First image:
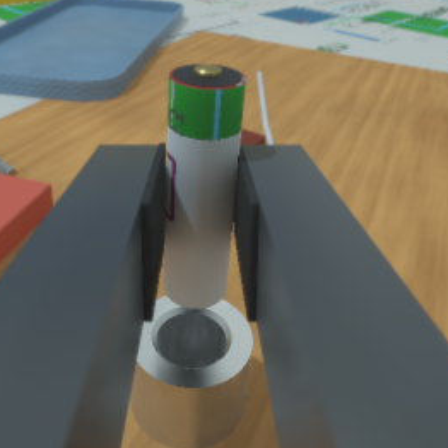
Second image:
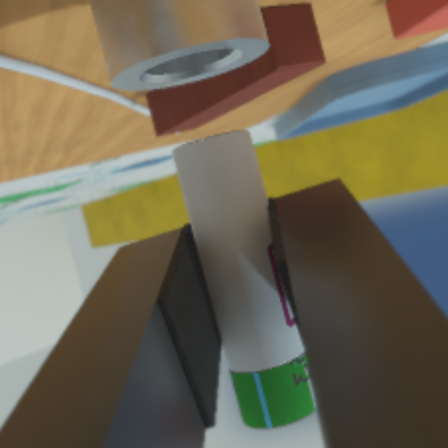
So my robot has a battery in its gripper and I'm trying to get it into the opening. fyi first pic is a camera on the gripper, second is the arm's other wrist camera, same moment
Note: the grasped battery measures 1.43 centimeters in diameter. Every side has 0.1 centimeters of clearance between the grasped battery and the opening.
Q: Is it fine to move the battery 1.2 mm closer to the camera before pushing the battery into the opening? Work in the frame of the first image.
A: Yes. It's already straight, so go ahead.
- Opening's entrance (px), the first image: (191, 335)
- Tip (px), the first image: (194, 287)
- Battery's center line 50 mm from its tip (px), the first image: (207, 74)
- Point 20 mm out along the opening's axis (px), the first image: (195, 265)
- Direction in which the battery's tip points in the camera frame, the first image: [-0.05, 0.91, 0.41]
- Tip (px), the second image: (210, 139)
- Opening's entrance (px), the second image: (191, 66)
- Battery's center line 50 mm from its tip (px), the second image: (281, 411)
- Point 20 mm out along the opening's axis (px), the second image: (220, 177)
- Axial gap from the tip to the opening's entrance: 13.1 mm
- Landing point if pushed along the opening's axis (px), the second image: (191, 68)
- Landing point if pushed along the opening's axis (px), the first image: (192, 331)
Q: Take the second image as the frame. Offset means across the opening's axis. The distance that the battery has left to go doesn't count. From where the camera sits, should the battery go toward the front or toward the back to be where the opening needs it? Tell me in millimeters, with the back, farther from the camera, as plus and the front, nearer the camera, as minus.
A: -1.2 mm
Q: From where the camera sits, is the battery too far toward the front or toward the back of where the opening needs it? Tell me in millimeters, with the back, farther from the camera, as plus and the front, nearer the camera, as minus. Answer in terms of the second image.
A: +1.2 mm
